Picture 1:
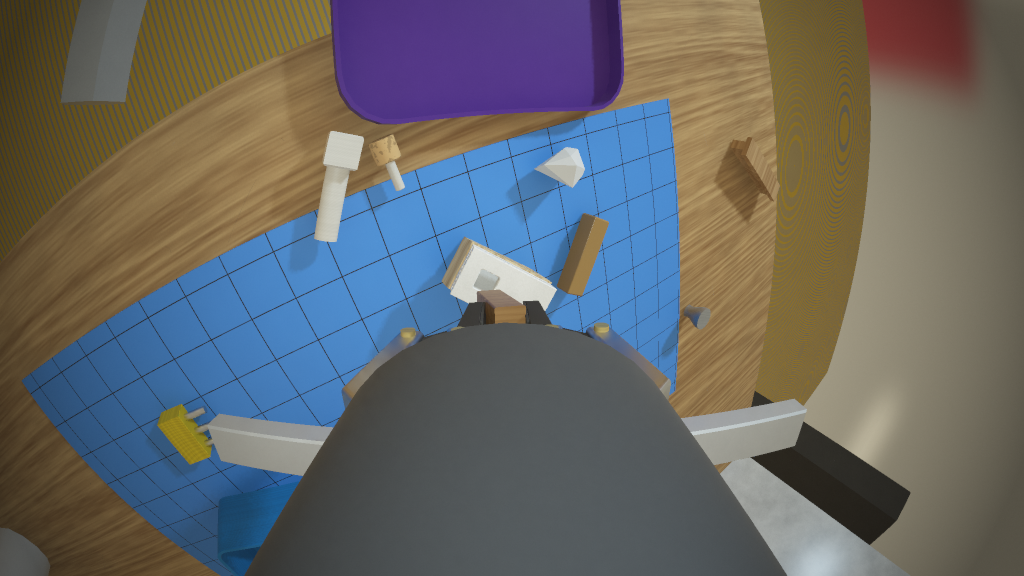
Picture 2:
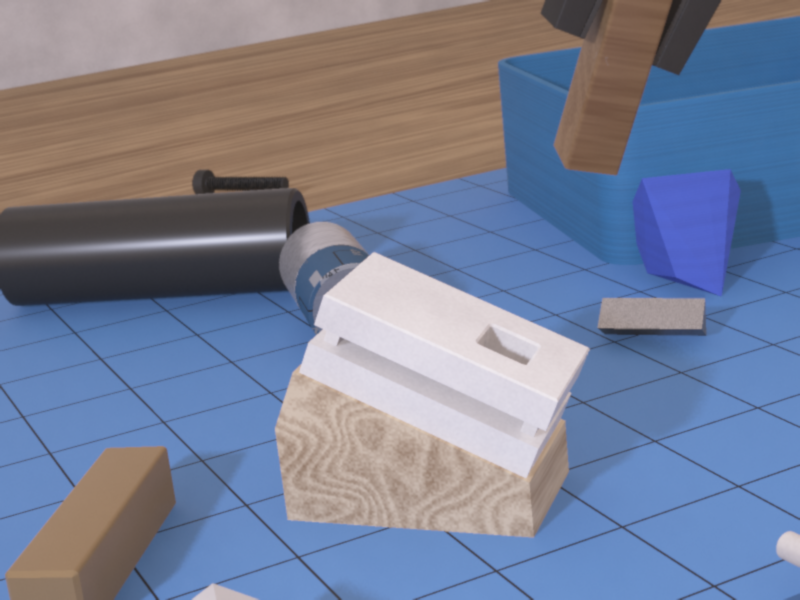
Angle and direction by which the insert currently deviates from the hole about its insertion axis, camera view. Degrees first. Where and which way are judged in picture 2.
29° counterclockwise
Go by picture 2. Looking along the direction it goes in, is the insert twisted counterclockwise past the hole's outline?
Yes.
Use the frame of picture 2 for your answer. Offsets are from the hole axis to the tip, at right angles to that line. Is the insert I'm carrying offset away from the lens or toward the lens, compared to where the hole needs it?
It's offset away from the lens.
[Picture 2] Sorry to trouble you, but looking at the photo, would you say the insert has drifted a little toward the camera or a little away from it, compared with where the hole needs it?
away
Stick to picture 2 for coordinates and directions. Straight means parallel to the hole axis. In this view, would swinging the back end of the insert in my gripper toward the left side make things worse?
Yes
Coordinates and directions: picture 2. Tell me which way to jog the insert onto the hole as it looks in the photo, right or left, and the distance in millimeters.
Left, 0.9 millimeters
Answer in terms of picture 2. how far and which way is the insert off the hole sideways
0.9 mm right
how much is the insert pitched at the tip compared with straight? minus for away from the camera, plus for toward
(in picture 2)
-6°
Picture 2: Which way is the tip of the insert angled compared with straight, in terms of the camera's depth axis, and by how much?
Away from the camera, 6°
